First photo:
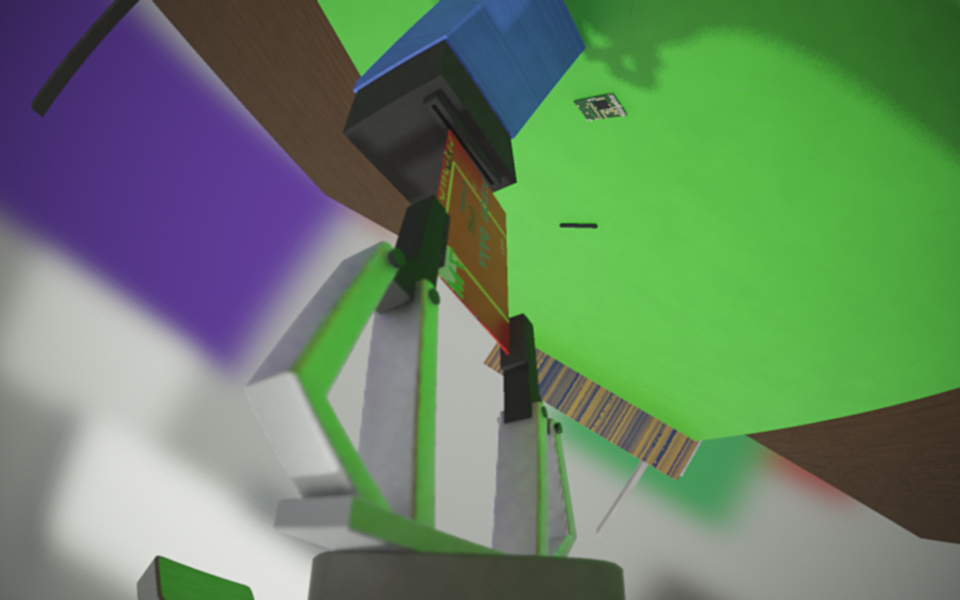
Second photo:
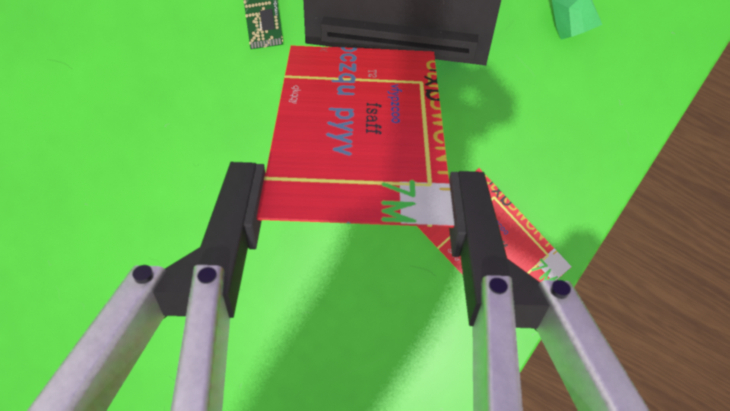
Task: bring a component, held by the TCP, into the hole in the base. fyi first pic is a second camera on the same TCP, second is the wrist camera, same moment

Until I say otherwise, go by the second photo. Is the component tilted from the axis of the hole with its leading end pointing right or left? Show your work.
Leading end at [362, 49]
50 mm back along its center line: [359, 136]
If it were straight, that would be at [337, 133]
The difference has a component of 21.7 px right
At about 3.16 px/mm, that's 21.7 / 3.16 = 6.9 mm
Its tail end leans asin(6.9 / 50) = 8° that way, so its leading end points left
=> left
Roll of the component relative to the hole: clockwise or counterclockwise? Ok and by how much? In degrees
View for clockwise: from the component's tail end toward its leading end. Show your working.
Across its leading end, its midline runs from [294, 46] to [430, 52]
Matched to the hole, that would run from [294, 46] to [430, 52]
So it's rolled about 0°
=> 0°
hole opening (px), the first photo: [465, 147]
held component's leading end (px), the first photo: [479, 173]
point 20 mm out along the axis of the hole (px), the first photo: [465, 174]
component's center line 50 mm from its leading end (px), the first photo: [475, 242]
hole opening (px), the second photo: [397, 42]
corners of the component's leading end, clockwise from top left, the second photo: [294, 45], [430, 51], [429, 53], [294, 47]
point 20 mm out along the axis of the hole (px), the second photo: [391, 71]
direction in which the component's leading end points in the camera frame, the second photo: [0.01, -0.75, 0.67]
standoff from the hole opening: 7.2 mm
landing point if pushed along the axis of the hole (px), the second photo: [365, 39]
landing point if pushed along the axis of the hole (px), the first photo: [478, 164]
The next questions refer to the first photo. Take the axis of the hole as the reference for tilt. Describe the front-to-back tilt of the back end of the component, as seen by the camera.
Leaning toward the camera
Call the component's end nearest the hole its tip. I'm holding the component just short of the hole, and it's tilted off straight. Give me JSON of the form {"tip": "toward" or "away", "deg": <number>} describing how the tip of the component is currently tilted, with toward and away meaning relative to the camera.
{"tip": "away", "deg": 7}
